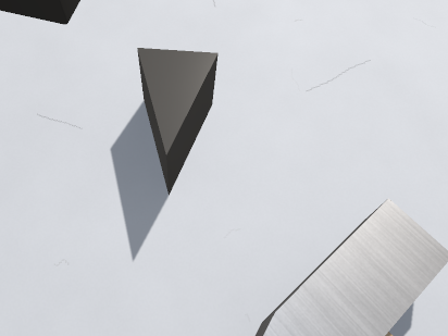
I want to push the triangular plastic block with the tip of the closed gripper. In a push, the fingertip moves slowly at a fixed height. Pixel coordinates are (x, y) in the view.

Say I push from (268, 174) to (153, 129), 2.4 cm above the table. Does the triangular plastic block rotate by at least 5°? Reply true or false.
true
